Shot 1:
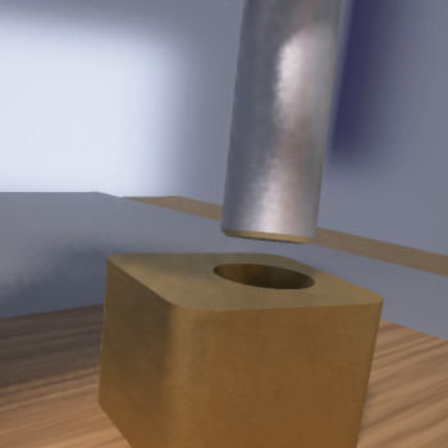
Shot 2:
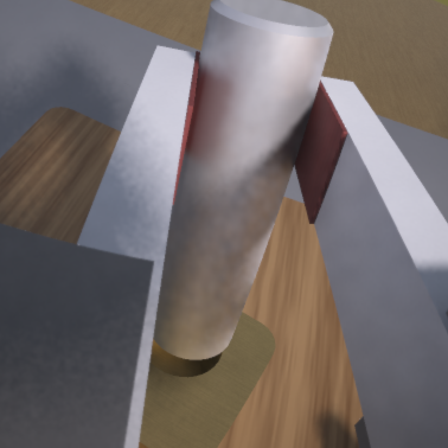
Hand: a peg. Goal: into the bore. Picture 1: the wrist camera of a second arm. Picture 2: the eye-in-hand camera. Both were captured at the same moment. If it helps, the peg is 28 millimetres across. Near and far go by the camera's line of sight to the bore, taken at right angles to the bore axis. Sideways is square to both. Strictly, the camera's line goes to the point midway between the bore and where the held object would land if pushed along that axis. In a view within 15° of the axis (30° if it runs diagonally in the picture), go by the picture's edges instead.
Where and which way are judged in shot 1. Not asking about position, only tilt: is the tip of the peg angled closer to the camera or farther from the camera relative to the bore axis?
closer

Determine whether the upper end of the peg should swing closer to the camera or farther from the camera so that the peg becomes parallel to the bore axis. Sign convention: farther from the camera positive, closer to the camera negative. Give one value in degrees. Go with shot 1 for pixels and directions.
-11

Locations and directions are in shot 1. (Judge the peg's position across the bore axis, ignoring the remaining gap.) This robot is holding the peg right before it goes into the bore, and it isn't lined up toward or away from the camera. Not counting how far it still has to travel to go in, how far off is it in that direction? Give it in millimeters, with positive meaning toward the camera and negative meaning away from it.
+1.1 mm

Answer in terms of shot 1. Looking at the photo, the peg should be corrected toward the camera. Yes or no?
No
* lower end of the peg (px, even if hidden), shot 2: (190, 329)
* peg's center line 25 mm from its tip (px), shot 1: (276, 154)
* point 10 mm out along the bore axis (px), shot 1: (268, 243)
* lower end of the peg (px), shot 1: (267, 239)
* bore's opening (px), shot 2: (181, 338)
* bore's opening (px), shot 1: (264, 275)
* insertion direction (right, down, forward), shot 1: [-0.11, 0.96, 0.26]

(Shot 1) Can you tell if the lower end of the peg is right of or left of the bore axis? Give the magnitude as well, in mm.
0.5 mm left
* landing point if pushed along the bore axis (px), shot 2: (181, 341)
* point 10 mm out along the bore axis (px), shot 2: (189, 327)
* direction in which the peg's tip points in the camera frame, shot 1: [-0.10, 0.99, 0.07]
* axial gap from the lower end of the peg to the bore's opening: 11.1 mm

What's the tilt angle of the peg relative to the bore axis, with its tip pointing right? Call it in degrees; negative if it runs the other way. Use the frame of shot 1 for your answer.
2

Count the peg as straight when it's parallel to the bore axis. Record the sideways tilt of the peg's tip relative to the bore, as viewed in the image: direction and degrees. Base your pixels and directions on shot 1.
Right, 2°
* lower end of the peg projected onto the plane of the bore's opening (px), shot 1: (262, 276)
